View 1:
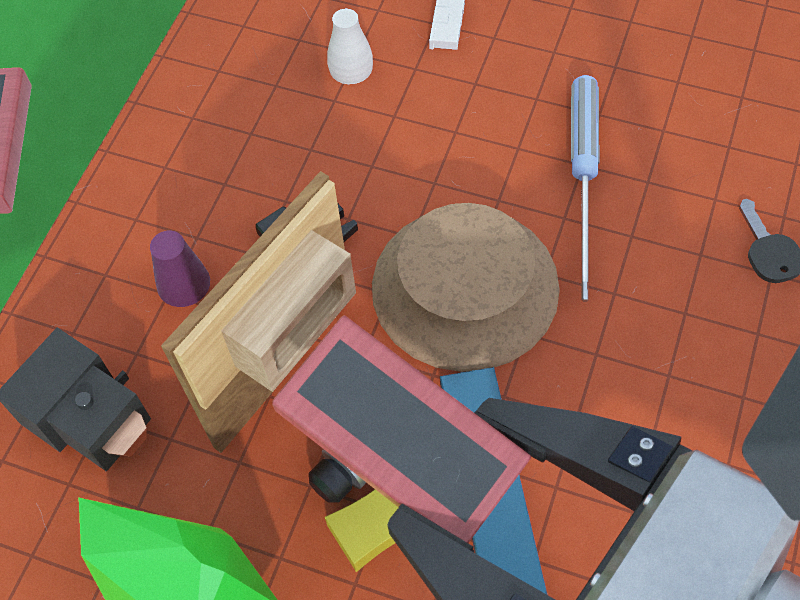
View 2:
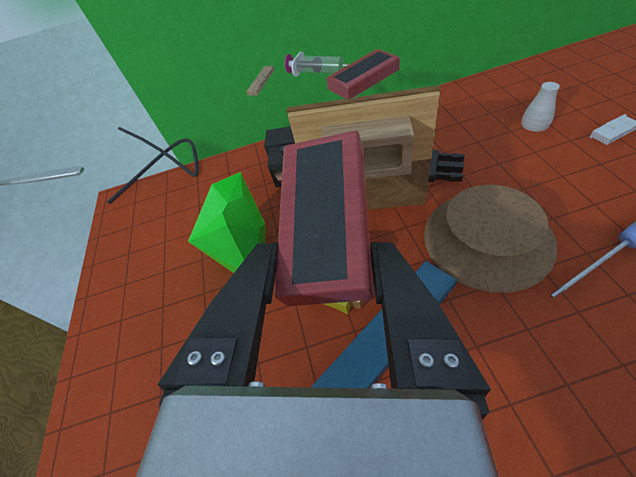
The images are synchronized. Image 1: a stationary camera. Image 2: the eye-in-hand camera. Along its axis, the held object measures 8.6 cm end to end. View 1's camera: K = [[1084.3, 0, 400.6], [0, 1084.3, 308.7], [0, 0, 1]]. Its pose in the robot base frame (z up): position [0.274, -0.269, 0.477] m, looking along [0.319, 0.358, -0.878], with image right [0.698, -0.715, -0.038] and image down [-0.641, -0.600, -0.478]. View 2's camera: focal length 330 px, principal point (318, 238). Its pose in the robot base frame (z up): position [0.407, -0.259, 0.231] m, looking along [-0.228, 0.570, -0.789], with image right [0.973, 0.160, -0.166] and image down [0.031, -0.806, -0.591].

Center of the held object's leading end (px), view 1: (308, 362)
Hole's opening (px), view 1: (311, 323)
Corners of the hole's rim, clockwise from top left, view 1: (341, 273), (345, 296), (280, 373), (273, 352)
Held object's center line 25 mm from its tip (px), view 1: (361, 403)
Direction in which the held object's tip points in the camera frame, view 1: [-0.79, -0.59, 0.15]
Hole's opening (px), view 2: (367, 160)
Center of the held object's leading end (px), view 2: (323, 148)
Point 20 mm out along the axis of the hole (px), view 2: (370, 181)
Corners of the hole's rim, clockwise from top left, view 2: (332, 152), (402, 144), (401, 167), (336, 175)
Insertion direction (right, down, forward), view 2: [0.02, -0.80, 0.60]
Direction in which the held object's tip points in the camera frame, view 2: [0.00, -0.90, 0.44]
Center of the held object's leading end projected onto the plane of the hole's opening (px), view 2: (323, 123)
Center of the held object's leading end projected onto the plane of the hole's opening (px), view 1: (261, 330)

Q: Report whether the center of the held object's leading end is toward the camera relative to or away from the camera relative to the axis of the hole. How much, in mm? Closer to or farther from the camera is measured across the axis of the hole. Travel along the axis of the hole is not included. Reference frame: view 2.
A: Toward, 31 mm

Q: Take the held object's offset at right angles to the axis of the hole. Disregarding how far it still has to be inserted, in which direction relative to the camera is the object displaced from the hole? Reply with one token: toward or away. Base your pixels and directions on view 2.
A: toward

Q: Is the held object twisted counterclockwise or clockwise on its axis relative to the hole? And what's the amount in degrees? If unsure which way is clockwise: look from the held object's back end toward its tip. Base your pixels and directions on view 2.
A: Counterclockwise, 7.5°

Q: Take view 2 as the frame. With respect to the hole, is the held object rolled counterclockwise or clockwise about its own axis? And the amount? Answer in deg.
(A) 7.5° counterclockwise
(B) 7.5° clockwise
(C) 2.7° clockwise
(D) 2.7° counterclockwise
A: A

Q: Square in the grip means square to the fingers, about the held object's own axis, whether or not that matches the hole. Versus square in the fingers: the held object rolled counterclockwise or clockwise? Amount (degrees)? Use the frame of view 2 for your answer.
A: Counterclockwise, 14.2°

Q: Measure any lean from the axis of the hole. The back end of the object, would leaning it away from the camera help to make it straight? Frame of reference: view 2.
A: No

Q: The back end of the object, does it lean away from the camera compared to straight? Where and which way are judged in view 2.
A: Yes

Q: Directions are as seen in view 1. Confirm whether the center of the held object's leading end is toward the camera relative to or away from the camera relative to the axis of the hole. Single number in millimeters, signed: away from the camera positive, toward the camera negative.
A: -39

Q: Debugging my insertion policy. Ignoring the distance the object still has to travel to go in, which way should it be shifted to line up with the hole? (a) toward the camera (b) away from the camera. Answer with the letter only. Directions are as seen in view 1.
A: b

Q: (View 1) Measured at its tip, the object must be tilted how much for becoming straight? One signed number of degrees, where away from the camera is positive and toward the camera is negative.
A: +9.8°

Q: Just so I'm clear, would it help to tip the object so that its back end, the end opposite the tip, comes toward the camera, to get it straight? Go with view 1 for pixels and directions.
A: Yes
